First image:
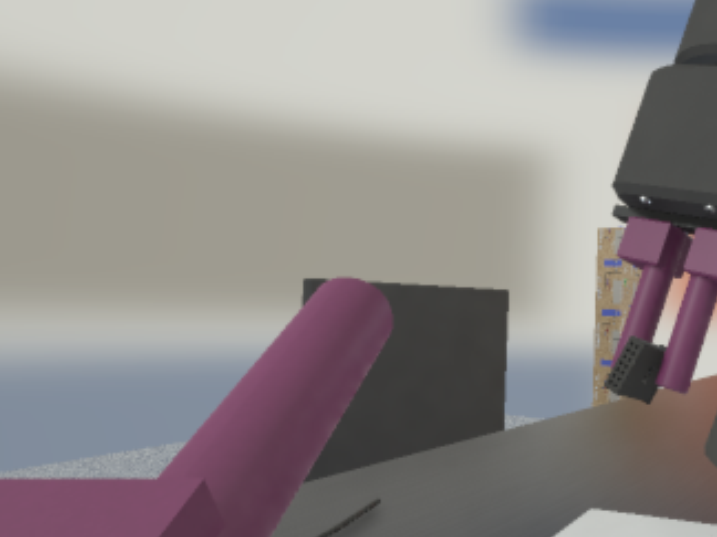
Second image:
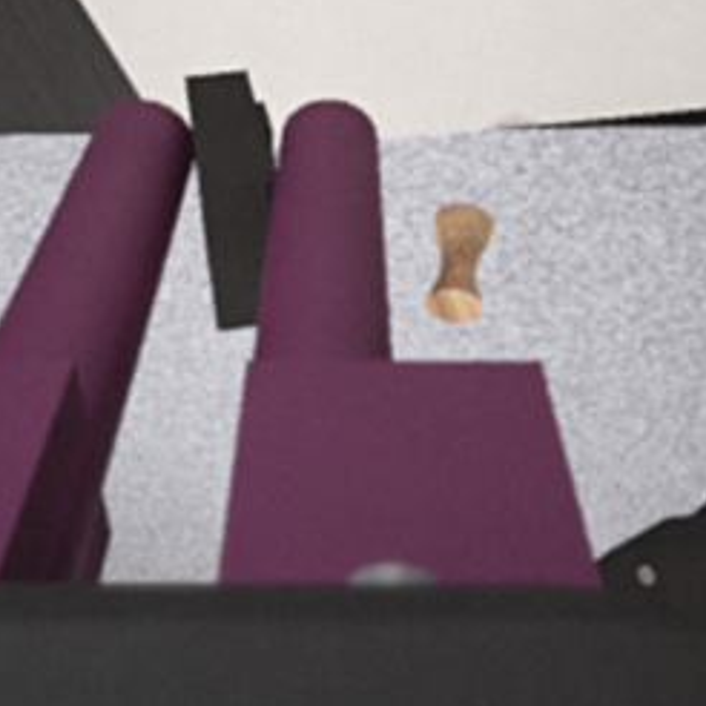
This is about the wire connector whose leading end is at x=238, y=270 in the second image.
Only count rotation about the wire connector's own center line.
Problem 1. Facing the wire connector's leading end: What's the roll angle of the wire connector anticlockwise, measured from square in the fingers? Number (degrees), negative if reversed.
-13.2
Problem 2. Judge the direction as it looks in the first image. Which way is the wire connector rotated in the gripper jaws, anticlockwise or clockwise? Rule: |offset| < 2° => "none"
Clockwise
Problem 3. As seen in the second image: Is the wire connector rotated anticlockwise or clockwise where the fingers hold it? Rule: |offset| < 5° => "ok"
Anticlockwise
